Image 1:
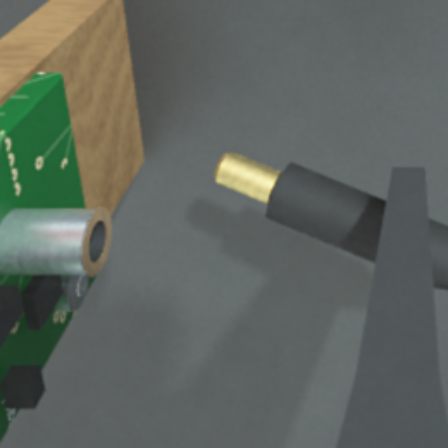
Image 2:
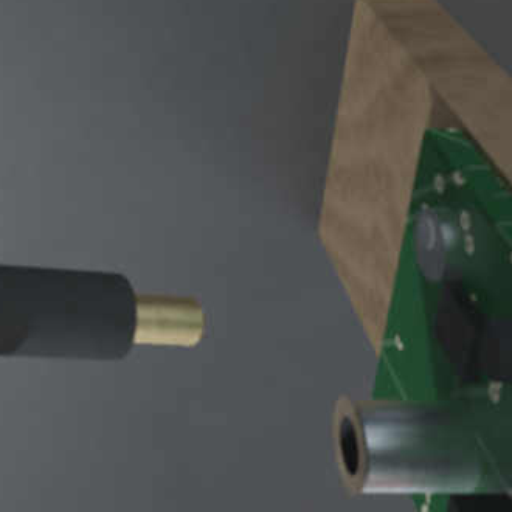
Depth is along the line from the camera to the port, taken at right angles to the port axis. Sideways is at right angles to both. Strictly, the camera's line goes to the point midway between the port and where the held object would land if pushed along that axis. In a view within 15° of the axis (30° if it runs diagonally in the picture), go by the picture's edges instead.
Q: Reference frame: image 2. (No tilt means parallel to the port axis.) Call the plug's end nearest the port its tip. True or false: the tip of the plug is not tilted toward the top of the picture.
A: True

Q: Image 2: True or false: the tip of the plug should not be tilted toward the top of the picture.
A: False

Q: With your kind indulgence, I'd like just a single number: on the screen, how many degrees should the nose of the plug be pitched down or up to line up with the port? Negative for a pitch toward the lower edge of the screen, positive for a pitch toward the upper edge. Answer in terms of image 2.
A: +2°

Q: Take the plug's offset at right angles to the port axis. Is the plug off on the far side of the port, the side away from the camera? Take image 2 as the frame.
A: Yes

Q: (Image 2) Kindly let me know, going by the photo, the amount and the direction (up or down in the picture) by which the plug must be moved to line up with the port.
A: Down, 13.0 mm

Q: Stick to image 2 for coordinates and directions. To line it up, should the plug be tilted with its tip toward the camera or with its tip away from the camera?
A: Tilt it 21° with its tip toward the camera.
